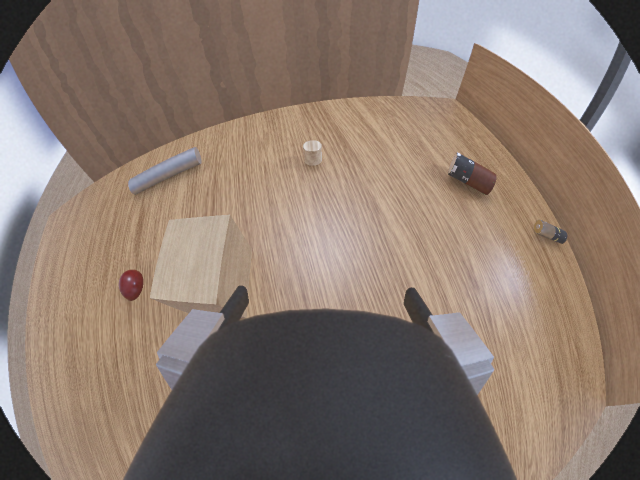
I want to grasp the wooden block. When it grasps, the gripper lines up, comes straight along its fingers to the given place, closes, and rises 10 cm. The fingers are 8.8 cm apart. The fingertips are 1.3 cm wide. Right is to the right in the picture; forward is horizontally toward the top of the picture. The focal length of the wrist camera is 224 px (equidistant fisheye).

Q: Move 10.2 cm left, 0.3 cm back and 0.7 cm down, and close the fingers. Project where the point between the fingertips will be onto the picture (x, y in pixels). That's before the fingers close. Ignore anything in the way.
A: [175, 296]

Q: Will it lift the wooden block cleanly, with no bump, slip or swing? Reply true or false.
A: false
